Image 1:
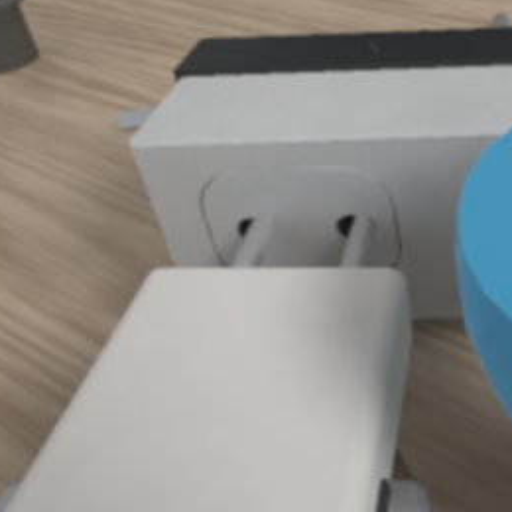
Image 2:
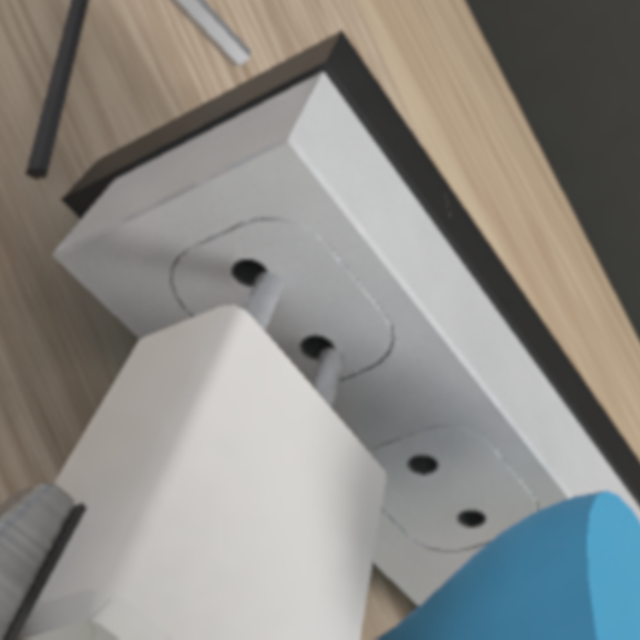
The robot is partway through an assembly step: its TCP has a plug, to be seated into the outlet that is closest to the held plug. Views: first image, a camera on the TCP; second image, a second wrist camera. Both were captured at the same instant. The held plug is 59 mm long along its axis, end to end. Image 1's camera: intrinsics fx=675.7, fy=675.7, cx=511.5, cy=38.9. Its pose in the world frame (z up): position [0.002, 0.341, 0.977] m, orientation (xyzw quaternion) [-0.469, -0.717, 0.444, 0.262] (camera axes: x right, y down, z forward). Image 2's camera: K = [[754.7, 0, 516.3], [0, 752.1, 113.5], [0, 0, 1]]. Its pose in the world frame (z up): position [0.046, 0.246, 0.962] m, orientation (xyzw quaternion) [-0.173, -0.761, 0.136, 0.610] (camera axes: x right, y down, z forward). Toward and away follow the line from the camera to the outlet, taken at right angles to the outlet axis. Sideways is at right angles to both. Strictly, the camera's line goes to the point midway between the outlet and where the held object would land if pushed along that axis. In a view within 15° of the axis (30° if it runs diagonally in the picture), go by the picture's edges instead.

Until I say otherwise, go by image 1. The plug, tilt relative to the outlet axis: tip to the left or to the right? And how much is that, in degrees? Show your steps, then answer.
Tip at (315, 221)
30 mm back along its center line: (264, 362)
If it were straight, that would be at (264, 362)
The difference has a component of 0.1 px to the right
At about 6.77 px/mm, that's 0.1 / 6.77 = 0.0 mm
Its tail end leans asin(0.0 / 30) = 0° that way
Answer: 0 degrees

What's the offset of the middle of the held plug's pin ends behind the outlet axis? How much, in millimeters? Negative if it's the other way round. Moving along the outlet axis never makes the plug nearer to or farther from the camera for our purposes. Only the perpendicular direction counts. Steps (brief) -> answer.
Image 1: tip at (315, 221), outlet at (302, 228)
Image 2: tip at (302, 319), outlet at (284, 311)
Let g be the gap along the axis, d the offset away from image 1's camera, and s the offset to the right in image 1
s ≈ 1.8 mm
In image 1 it looks -1.8 mm out along the axis: 0.72 g + 0.69 d - 0.01 s = -1.8
In image 2 it looks 3.3 mm across the axis (right is positive): -0.9 d + 0.44 s = 3.3
Solving: g = 0.2 mm, d = -2.8 mm
Answer: -2.8

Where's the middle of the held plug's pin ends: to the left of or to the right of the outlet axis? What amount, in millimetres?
right, 1.8 mm

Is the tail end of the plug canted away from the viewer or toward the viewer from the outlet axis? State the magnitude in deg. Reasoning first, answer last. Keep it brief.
Tip at (315, 221)
30 mm back along its center line: (264, 362)
If it were straight, that would be at (264, 362)
The difference has a component of 0.1 px away from the viewer
At about 4.32 px/mm, that's 0.1 / 4.32 = 0.0 mm
Its tail end leans asin(0.0 / 30) = 0° that way
Answer: 0 degrees

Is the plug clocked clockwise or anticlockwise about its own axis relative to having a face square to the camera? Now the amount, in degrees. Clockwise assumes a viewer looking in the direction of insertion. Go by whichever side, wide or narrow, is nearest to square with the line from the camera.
anticlockwise, 22 degrees
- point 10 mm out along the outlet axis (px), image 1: (287, 268)
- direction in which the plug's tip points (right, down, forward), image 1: [0.00, -0.47, 0.88]
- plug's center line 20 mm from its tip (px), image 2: (269, 415)
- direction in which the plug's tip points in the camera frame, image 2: [0.00, -0.47, 0.88]
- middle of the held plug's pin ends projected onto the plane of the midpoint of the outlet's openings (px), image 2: (302, 318)
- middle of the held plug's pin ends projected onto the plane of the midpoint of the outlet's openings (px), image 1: (315, 221)
